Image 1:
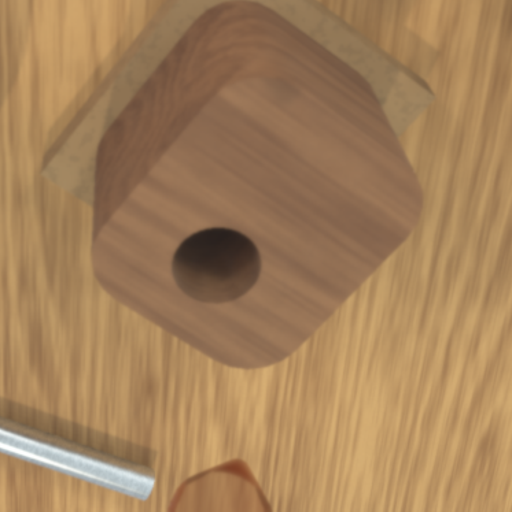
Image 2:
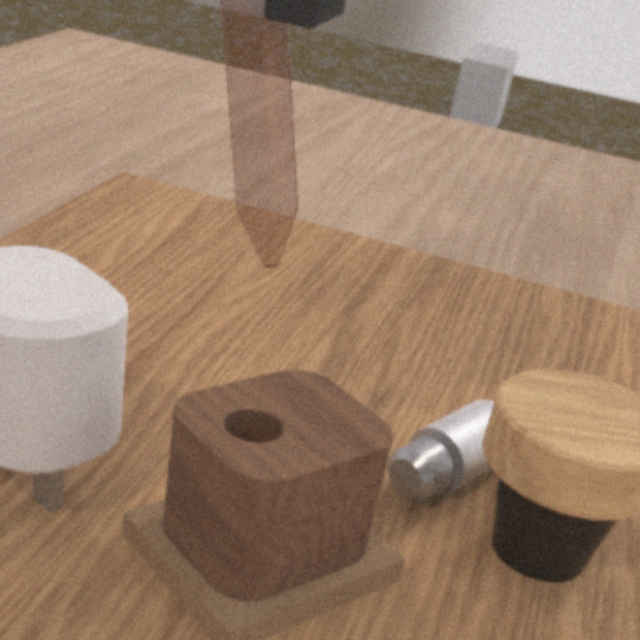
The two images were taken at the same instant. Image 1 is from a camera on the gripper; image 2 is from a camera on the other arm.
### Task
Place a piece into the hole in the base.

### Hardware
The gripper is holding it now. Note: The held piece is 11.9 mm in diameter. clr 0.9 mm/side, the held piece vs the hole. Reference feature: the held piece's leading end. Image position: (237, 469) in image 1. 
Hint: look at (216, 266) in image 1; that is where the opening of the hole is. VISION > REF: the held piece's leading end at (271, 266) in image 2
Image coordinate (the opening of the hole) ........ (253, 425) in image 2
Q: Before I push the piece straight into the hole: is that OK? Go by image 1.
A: No. Tilt the piece's tail end 14° right and 13° away from the camera, pivoting on its tip. Shift the piece 0.9 mm right and 4.4 mm toward the camera. Then guide it straight in.
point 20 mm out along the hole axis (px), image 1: (227, 343)
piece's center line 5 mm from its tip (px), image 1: (230, 491)
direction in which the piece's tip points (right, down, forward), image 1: [0.27, -0.27, 0.92]
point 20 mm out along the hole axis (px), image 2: (265, 346)
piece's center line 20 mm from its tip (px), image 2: (264, 160)
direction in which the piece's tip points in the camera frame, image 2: [0.05, 0.94, 0.33]
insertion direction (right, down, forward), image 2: [-0.15, 0.82, 0.55]
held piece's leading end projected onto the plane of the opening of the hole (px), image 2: (246, 435)
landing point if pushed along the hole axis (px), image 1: (213, 291)
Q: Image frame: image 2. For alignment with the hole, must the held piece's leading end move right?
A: yes
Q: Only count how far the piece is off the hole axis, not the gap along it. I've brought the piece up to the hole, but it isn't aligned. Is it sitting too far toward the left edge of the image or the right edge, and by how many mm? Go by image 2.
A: The left edge, 1.3 mm
